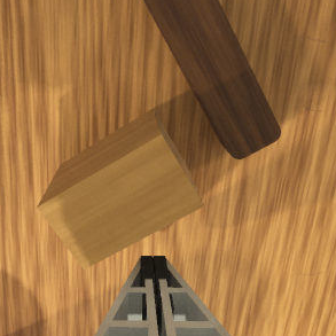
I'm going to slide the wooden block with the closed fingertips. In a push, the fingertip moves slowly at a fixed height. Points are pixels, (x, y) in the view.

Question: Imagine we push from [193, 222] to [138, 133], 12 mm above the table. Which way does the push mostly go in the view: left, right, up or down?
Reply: up

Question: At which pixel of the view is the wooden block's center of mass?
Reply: [121, 182]

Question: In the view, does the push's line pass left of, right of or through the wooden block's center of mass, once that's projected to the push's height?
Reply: Right of it

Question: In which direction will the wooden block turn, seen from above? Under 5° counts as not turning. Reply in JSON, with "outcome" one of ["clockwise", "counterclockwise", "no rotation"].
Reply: {"outcome": "counterclockwise"}
